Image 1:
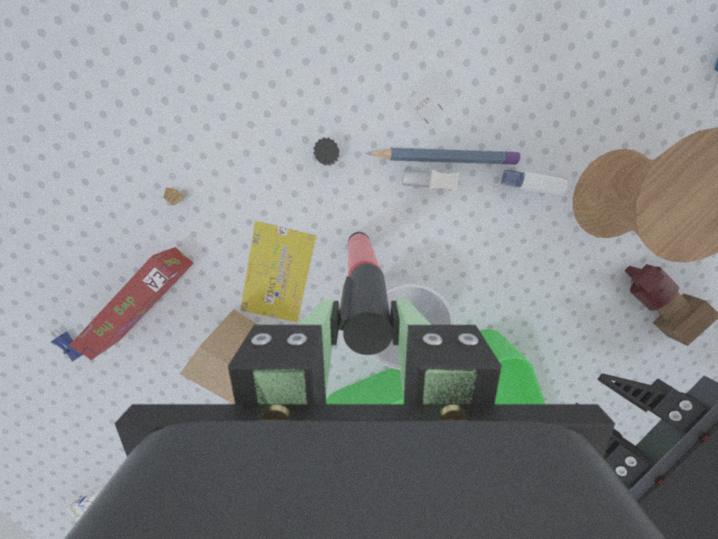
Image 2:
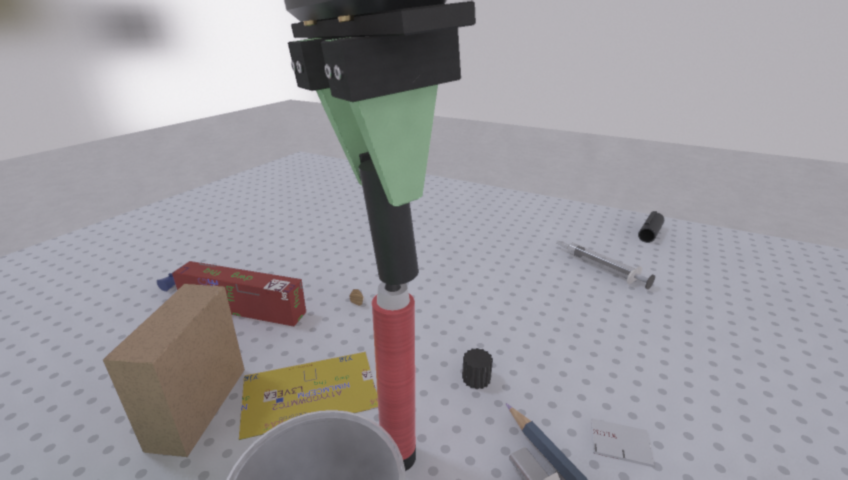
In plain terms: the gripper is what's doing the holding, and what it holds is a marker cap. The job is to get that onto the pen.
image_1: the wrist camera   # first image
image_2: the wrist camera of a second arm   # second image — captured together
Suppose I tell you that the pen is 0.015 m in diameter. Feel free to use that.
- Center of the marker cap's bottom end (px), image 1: (367, 279)
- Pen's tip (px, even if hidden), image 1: (366, 284)
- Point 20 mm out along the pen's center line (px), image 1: (368, 298)
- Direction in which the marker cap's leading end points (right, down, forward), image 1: [0.00, -0.36, 0.93]
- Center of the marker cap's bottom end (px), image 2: (398, 274)
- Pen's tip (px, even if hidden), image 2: (392, 278)
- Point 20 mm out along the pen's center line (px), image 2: (391, 238)
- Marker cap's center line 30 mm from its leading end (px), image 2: (389, 213)
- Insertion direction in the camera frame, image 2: [0.00, 0.89, 0.46]
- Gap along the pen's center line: 1.3 mm
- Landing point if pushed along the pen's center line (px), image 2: (398, 276)
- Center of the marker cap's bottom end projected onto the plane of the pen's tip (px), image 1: (366, 278)
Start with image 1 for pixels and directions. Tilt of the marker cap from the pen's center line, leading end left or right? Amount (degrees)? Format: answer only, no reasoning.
Right, 4 deg
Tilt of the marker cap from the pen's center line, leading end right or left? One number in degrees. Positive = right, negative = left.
4
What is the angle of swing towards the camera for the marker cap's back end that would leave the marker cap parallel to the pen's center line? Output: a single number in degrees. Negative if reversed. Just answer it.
5
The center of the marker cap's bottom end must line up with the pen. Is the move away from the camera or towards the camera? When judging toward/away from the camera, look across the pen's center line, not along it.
Away
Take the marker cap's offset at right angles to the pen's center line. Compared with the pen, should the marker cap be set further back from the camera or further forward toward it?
Further back
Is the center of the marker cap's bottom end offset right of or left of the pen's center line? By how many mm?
Right, 0.8 mm
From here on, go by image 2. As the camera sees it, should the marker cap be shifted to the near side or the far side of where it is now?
the near side
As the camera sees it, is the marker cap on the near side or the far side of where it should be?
the far side
